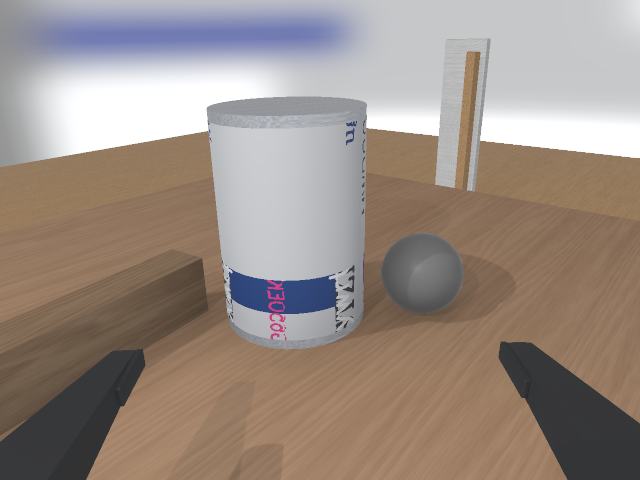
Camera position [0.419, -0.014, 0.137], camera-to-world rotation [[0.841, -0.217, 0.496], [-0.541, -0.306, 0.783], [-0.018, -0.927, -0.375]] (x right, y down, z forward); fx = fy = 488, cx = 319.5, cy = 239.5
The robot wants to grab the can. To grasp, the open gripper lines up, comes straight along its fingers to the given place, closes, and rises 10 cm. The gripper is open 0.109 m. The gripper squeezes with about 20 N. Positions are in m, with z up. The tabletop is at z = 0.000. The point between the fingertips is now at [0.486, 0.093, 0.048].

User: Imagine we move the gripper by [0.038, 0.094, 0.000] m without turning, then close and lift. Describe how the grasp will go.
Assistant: It's held firmly, and lifts cleanly.

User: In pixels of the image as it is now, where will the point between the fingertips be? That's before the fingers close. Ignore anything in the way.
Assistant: [283, 235]

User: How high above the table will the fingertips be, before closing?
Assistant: 0.048 m
